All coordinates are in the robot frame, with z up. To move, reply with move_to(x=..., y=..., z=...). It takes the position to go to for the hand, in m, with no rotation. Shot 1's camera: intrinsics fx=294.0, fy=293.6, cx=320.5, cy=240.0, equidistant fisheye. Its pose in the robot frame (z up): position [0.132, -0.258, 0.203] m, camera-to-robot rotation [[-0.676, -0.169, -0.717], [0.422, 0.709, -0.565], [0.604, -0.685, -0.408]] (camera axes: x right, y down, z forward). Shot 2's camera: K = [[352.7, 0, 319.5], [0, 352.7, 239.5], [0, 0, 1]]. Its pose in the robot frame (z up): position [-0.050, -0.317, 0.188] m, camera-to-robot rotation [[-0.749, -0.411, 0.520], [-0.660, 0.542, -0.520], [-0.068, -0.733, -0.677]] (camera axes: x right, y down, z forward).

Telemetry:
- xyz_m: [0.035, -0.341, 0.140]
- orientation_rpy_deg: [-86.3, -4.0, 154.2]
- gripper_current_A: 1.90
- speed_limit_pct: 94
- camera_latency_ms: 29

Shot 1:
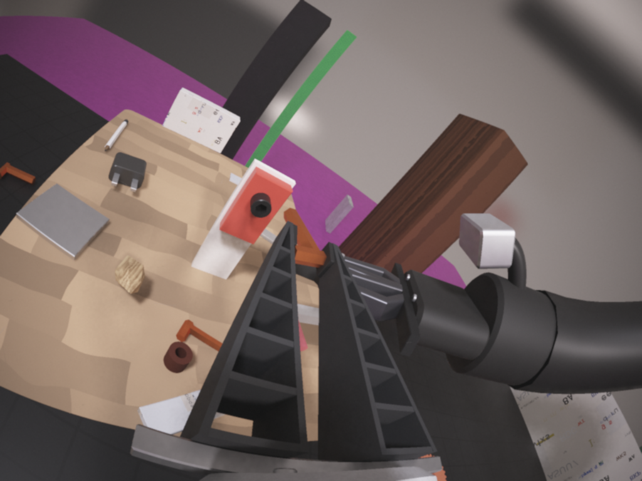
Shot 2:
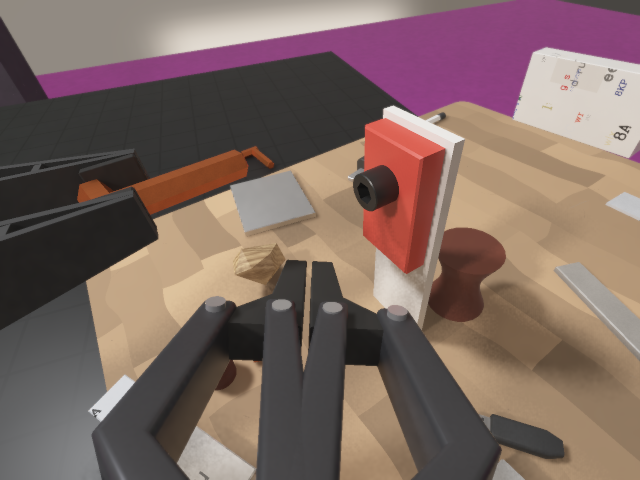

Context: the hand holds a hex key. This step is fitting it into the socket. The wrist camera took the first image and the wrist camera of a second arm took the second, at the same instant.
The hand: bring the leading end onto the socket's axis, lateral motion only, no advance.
move_to(x=0.034, y=-0.341, z=0.111)
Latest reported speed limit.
94%
